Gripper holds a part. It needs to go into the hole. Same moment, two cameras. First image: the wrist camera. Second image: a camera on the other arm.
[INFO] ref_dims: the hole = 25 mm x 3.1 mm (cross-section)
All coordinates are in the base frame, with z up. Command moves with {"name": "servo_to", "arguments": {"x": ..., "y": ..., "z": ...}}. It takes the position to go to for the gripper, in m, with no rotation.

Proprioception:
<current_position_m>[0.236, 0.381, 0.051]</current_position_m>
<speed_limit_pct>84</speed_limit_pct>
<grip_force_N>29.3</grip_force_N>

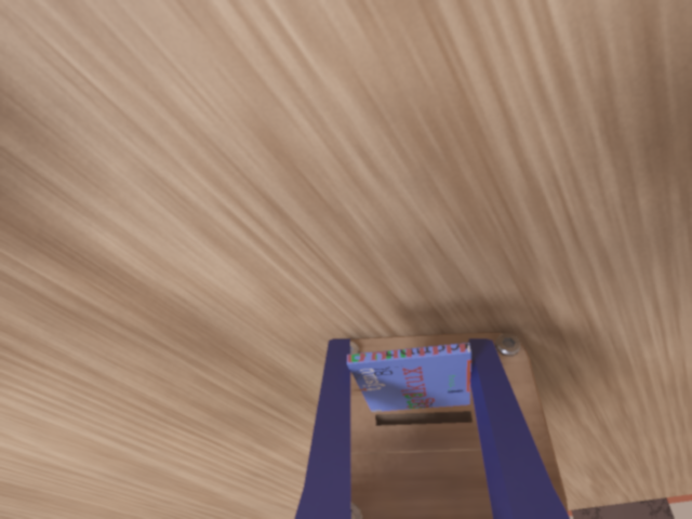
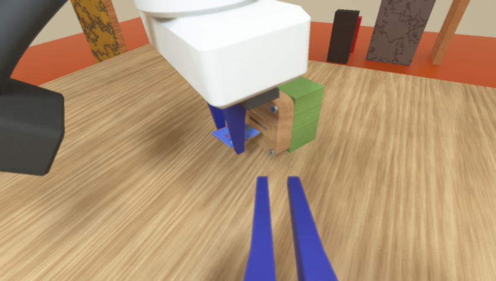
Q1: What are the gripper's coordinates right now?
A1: [0.236, 0.381, 0.051]

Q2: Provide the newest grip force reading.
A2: 29.3 N
